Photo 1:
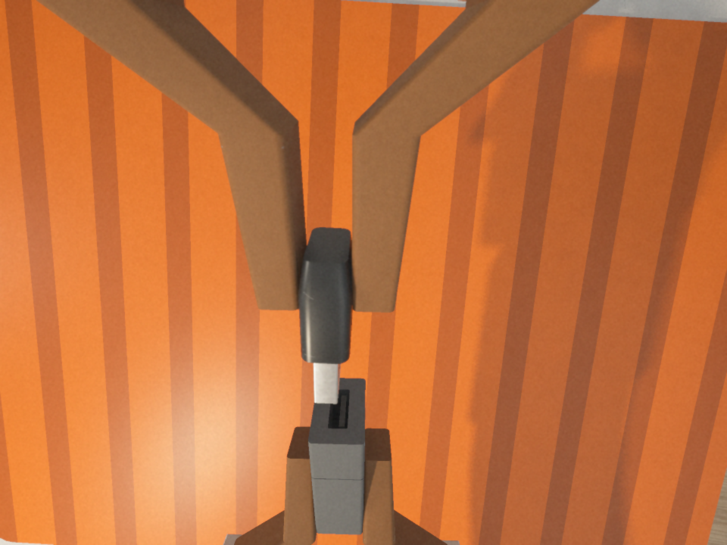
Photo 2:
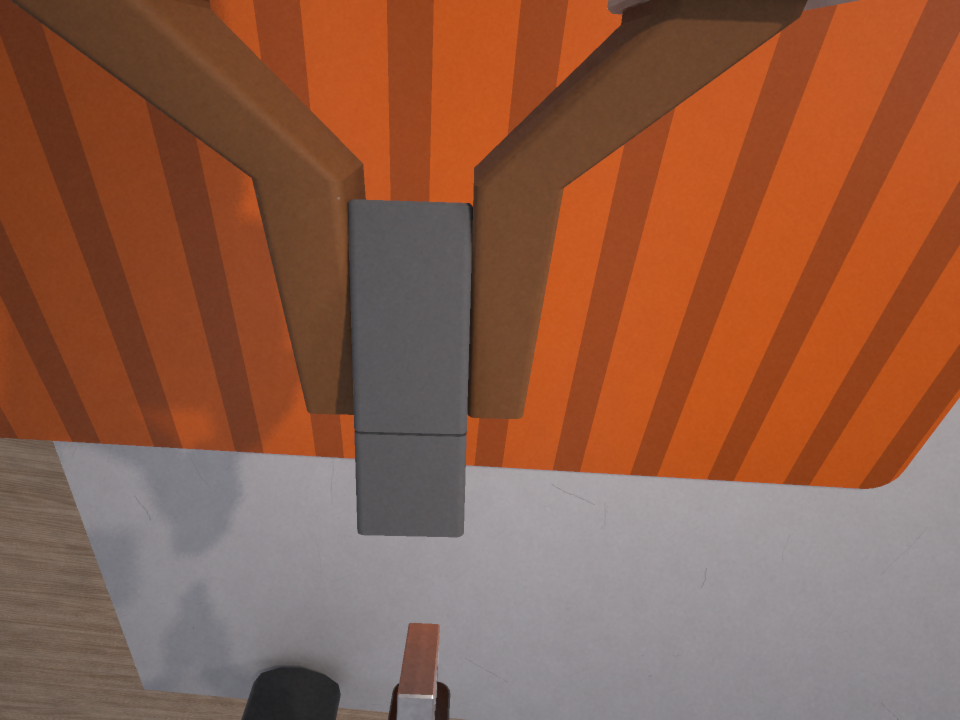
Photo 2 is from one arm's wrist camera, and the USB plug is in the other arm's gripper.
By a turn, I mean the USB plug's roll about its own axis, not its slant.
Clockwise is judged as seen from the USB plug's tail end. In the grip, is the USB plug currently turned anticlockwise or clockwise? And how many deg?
0.0 degrees
